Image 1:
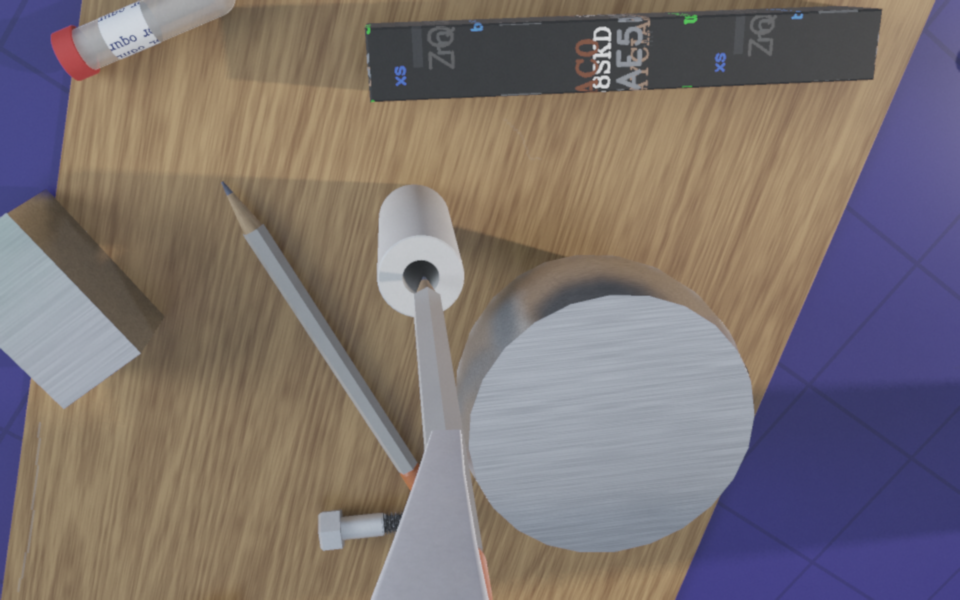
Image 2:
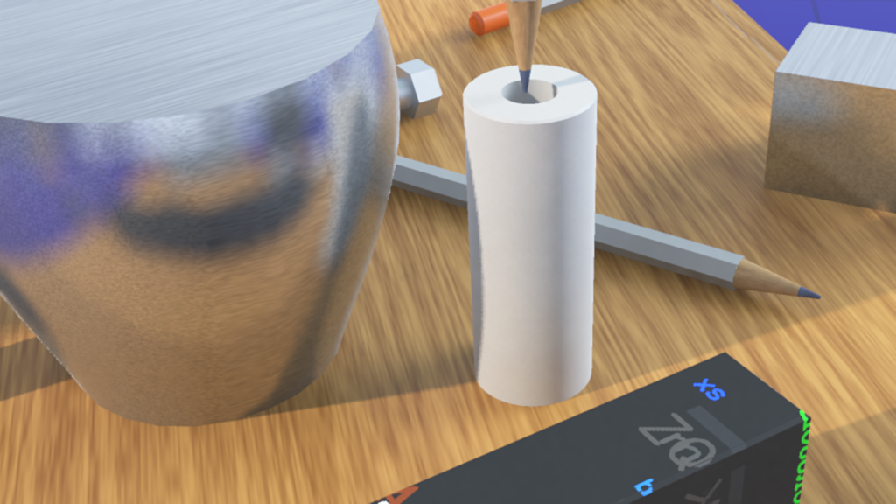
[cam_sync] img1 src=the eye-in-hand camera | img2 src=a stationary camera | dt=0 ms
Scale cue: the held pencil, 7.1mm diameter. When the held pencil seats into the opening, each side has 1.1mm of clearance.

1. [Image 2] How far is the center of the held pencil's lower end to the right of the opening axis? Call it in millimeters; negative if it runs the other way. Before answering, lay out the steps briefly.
Leading end at (525, 91), opening at (529, 91)
Gap along the axis ≈ 0.2 mm
Pushed straight in, it lands at (525, 92)
Its miss has a component of 4.3 px left
Scale that way ≈ 6.18 px/mm
Offset = 4.3 / 6.18 = 0.7 mm
=> -0.7
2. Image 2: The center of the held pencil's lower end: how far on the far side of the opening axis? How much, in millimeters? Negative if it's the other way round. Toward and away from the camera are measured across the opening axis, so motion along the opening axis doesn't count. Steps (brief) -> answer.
Image 2: leading end at (525, 91), opening at (529, 91)
Image 1: leading end at (424, 277), opening at (420, 277)
Let g be the gap along the axis, d the offset away from image 2's camera, and s the offset to the right in image 2
s ≈ -0.7 mm
In image 2 it looks 0.0 mm out along the axis: 0.9 g + 0.43 d = 0.0
In image 1 it looks 0.2 mm out along the axis: 0.32 g + 0.77 d - 0.55 s = 0.2
Solving: g = 0.1 mm, d = -0.3 mm
=> -0.3
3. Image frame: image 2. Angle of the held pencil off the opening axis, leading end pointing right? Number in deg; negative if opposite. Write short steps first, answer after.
Leading end at (525, 91)
10 mm back along its center line: (524, 33)
If it were straight, that would be at (524, 34)
The difference has a component of 0.1 px left
At about 6.34 px/mm, that's 0.1 / 6.34 = 0.0 mm
Its rear end leans asin(0.0 / 10) = 0° that way
=> 0
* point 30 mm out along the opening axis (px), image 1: (425, 321)
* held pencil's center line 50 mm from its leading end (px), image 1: (434, 360)
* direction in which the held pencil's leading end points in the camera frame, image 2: [0.05, 0.84, 0.54]
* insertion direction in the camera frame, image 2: [0.04, 0.84, 0.54]
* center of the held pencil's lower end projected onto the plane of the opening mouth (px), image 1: (424, 277)
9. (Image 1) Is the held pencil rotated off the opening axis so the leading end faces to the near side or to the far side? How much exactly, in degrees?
0°
